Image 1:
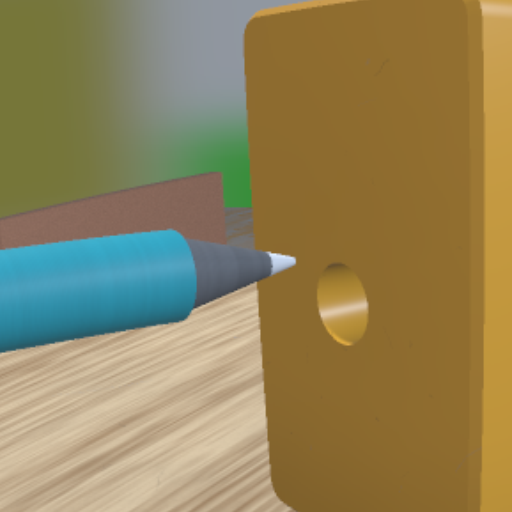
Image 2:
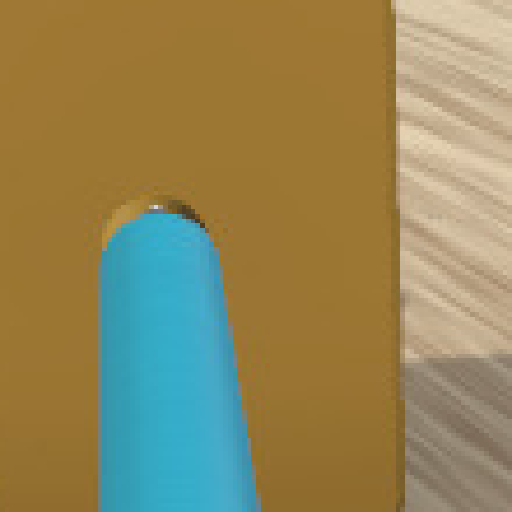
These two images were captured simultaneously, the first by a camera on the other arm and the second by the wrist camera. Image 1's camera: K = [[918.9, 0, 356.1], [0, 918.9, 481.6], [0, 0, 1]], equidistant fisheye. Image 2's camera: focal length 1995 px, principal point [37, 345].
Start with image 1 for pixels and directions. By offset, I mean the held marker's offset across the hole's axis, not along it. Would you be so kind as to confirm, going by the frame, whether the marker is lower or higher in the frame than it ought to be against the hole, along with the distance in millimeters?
Higher, 9 mm
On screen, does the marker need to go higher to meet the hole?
No
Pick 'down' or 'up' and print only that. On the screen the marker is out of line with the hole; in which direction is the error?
up
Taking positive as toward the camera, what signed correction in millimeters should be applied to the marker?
-3 mm
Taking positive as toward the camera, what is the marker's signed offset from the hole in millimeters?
+3 mm
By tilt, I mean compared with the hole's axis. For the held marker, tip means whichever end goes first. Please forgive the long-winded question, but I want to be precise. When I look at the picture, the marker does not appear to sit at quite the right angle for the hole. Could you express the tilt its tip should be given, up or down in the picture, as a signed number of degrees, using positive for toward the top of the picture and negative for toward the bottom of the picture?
+3.2°
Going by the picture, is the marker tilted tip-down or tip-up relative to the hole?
tip-down
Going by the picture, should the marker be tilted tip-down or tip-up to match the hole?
tip-up
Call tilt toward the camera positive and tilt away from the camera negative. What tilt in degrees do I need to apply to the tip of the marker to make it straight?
+2.2°
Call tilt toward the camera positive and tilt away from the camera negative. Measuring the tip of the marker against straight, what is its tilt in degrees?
-2.2°
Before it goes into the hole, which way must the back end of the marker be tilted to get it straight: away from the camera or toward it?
The back end must be tilted 2.2° away from the camera.
